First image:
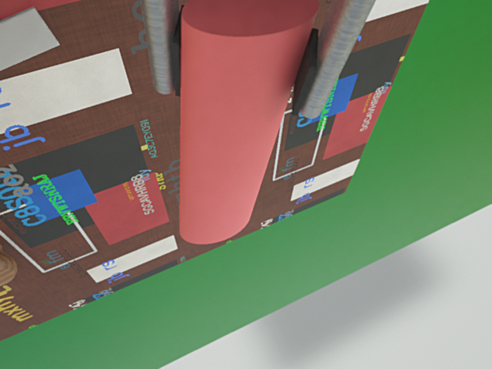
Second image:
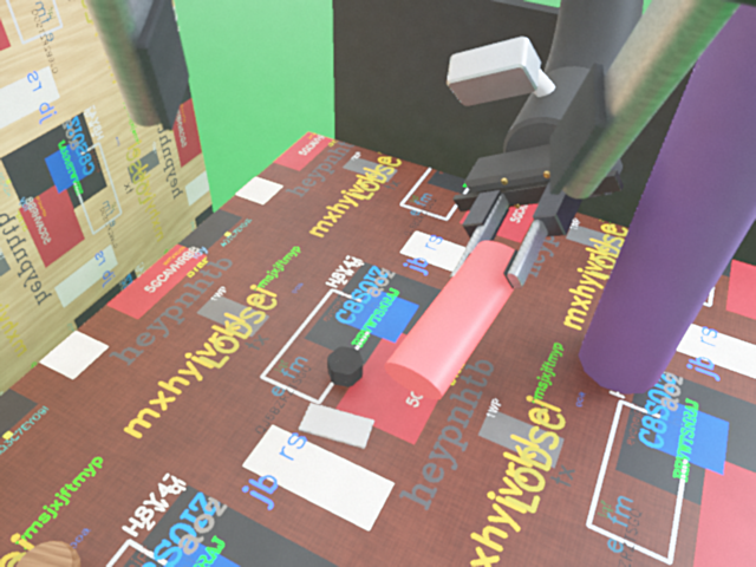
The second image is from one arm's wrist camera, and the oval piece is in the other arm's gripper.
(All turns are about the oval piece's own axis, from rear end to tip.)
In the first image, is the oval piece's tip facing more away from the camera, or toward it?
Away
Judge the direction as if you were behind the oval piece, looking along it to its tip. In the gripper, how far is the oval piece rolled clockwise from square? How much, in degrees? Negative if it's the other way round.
-32
